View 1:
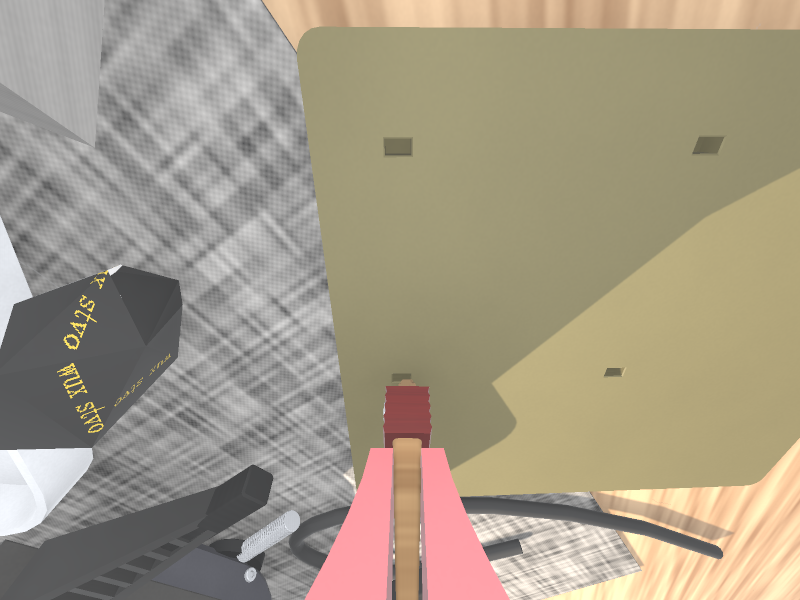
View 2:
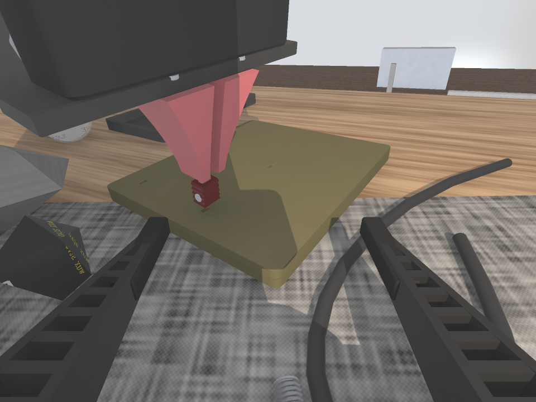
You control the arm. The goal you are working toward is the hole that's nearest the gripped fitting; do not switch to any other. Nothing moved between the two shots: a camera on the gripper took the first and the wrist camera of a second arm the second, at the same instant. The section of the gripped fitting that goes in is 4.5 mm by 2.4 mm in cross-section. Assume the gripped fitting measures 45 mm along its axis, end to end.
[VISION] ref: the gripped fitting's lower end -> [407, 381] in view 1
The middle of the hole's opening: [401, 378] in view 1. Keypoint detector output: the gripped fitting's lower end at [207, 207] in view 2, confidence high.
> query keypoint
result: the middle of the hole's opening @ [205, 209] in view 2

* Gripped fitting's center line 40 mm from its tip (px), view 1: [407, 565]
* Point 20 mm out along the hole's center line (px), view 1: [403, 441]
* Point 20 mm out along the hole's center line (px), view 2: [198, 175]
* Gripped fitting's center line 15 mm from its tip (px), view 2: [205, 184]
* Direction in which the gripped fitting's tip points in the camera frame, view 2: [-0.03, 0.79, 0.61]
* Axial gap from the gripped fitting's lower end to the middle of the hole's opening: 1 mm
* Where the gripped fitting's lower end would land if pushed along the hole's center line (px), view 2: [208, 208]
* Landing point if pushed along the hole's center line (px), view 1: [407, 379]
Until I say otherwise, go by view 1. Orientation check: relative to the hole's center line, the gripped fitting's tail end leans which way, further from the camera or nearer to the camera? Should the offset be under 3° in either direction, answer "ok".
Further
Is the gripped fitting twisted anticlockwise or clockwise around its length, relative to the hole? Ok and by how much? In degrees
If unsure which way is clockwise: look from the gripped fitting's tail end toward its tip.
Clockwise, 1°
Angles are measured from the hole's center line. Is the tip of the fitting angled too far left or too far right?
Too far right
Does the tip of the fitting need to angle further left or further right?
Further left
